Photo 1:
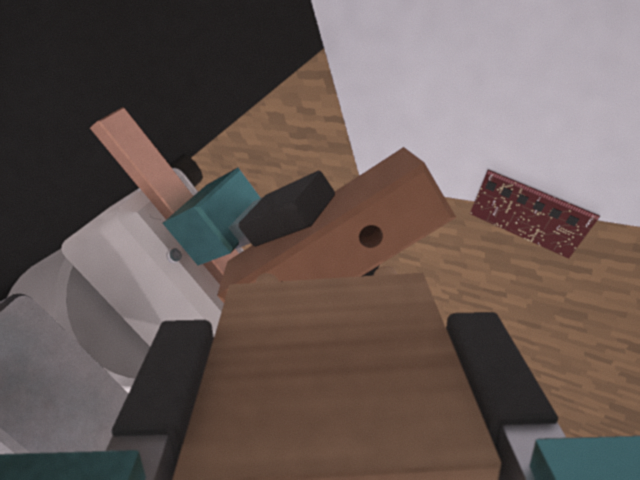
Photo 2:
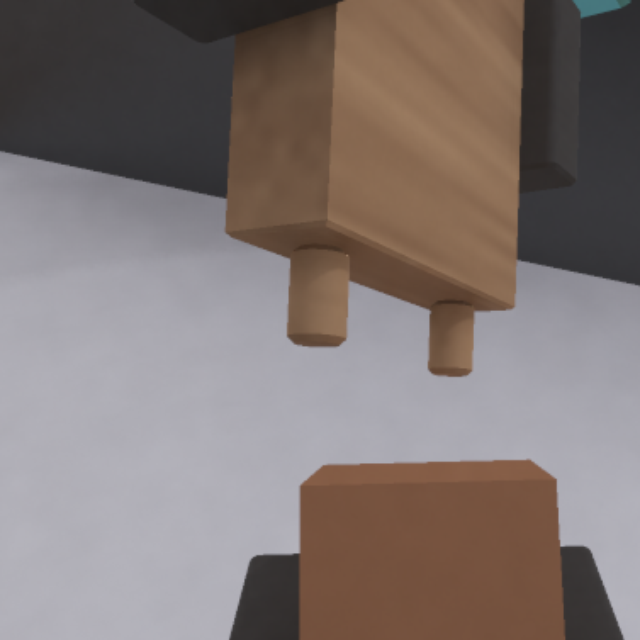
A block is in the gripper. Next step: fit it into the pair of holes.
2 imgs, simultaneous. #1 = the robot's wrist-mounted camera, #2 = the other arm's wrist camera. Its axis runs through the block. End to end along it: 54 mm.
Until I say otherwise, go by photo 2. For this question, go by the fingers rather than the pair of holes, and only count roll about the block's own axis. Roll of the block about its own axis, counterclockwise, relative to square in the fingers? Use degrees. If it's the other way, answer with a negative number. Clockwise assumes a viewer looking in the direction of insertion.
2
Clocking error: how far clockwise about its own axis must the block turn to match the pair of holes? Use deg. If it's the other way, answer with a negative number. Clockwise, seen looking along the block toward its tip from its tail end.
-29
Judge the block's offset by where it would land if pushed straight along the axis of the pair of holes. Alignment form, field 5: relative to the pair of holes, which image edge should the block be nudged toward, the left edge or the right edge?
Right edge
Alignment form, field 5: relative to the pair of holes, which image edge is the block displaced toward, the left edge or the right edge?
Left edge
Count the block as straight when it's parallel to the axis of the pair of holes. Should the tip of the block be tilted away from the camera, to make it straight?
No
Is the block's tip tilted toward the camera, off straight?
No.
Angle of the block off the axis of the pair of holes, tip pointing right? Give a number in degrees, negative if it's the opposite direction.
-4
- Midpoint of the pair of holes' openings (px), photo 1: [326, 264]
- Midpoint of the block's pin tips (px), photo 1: [326, 278]
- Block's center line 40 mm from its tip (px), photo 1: [333, 414]
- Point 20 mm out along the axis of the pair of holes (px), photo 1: [332, 301]
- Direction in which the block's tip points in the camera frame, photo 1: [-0.02, -0.44, 0.90]
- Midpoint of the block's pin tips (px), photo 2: [392, 361]
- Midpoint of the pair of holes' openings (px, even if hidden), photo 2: [418, 484]
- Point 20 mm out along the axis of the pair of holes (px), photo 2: [413, 291]
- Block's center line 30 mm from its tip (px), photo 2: [403, 78]
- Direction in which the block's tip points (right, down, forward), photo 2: [-0.04, 1.00, -0.06]
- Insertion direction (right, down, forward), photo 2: [0.03, 0.99, -0.16]
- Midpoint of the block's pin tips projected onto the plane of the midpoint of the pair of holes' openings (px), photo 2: [395, 485]
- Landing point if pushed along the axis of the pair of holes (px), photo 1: [322, 256]
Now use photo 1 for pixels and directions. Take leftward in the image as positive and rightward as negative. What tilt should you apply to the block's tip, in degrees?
4°
